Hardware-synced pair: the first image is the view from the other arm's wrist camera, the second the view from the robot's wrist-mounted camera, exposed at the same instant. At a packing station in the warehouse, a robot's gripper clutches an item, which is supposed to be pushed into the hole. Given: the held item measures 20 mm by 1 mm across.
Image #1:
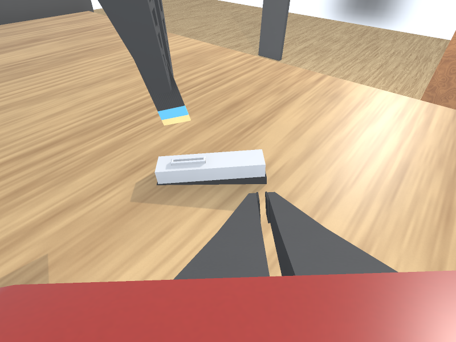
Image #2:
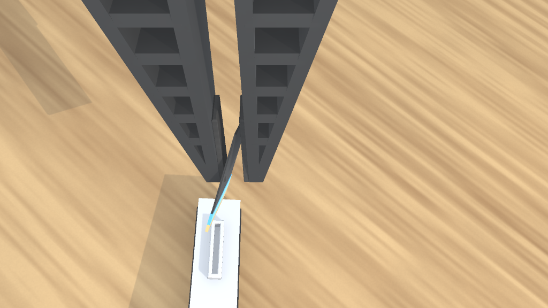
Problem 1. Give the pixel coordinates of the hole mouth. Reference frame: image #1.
(188, 159)

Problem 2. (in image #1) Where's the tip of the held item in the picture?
(177, 122)

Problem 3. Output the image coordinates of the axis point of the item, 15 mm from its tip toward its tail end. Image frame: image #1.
(167, 100)

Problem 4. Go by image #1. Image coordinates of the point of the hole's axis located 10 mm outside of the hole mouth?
(185, 148)

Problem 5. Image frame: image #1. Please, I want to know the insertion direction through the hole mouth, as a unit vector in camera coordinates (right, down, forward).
[0.06, 0.76, 0.65]

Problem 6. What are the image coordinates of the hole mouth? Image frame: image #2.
(216, 247)

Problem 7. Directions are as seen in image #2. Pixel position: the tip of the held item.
(216, 210)

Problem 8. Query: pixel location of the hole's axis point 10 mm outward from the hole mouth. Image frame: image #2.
(216, 238)

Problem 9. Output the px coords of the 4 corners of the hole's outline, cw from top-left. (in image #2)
(214, 223), (220, 223), (217, 273), (211, 273)

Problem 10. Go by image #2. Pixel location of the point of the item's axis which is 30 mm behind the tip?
(233, 152)

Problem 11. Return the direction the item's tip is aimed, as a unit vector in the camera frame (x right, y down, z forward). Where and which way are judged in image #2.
[-0.26, 0.69, 0.68]

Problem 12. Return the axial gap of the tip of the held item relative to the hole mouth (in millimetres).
30.4 mm

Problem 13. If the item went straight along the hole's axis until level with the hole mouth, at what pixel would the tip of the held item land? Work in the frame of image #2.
(214, 241)

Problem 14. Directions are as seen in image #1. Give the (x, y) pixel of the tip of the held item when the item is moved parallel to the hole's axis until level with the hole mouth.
(184, 160)

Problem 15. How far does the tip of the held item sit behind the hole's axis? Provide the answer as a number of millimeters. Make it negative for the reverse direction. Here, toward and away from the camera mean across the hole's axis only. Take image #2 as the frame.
2.4

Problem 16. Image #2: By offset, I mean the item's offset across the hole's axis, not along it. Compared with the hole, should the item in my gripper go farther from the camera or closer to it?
It should go closer to the camera.

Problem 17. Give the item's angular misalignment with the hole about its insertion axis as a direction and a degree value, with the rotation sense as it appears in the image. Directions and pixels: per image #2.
clockwise 18 deg

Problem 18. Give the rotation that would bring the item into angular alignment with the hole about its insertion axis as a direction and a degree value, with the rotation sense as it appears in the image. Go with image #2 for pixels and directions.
anticlockwise 18 deg

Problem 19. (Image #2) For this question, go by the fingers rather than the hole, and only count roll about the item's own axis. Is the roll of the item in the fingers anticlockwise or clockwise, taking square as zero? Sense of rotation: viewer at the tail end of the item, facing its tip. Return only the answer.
clockwise

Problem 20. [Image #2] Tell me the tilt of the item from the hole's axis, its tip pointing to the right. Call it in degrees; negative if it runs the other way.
-9

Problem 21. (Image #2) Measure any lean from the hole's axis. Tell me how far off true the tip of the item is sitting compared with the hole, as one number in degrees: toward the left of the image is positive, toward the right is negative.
9°

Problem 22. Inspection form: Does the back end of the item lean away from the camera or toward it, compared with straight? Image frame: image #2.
The back end leans 14° away from the camera.

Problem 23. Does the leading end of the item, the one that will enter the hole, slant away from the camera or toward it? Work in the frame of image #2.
toward

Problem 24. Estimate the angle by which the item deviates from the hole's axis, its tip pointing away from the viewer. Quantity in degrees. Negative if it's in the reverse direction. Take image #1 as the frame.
-12

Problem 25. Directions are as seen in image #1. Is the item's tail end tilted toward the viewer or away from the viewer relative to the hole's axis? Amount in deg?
away, 12 deg
